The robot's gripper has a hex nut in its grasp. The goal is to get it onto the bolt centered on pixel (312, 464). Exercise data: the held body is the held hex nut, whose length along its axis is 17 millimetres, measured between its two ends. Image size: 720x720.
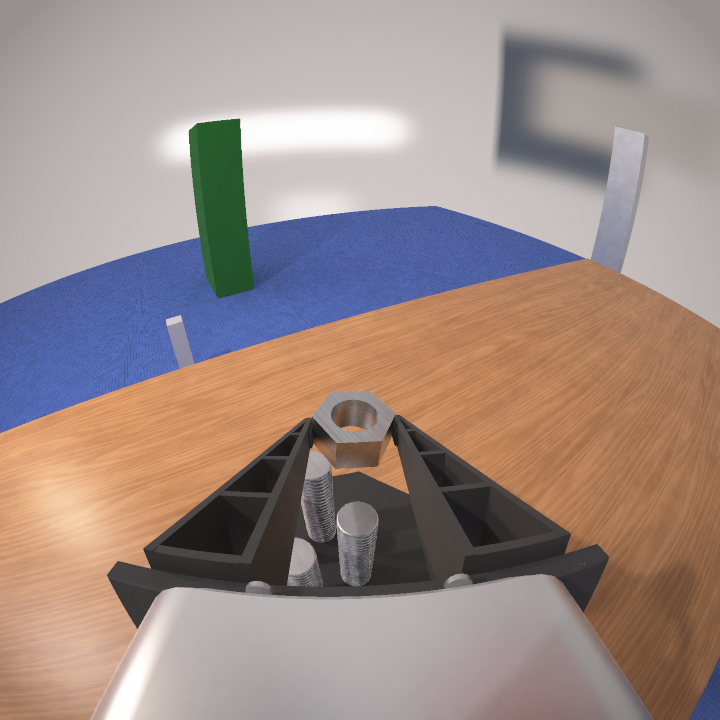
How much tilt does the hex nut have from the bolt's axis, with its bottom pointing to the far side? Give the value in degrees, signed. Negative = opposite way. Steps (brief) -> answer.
If it were straight, the hex nut would be seen about 41° from end-on
It's seen about 43° from end-on
Its rear end leans 43 - 41 = 2° to the far side, so its bottom points to the near side
=> -2

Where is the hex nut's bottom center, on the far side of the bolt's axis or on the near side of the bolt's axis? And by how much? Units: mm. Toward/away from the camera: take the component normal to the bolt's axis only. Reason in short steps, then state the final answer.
Bottom at (352, 441), bolt at (312, 464)
Gap along the axis ≈ 22.5 mm
Pushed straight on, it lands at (352, 470)
Its miss has a component of 8.1 px to the near side
Scale that way ≈ 1.52 px/mm
Offset = 8.1 / 1.52 = 5.3 mm
=> near side, 5.3 mm

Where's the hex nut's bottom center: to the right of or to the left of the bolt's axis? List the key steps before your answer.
Bottom at (352, 441), bolt at (312, 464)
Gap along the axis ≈ 22.5 mm
Pushed straight on, it lands at (352, 470)
Its miss has a component of 39.5 px right
Scale that way ≈ 1.94 px/mm
Offset = 39.5 / 1.94 = 20.4 mm
=> right

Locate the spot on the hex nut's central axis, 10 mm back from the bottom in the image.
(353, 426)

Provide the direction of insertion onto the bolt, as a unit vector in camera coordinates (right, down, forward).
[-0.02, 0.82, 0.58]

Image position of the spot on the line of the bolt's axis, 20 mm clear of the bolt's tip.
(308, 439)

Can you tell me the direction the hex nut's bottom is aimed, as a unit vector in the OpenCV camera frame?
[-0.08, 0.83, 0.55]

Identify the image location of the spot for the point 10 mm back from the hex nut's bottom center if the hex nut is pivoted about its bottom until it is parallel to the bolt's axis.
(352, 426)
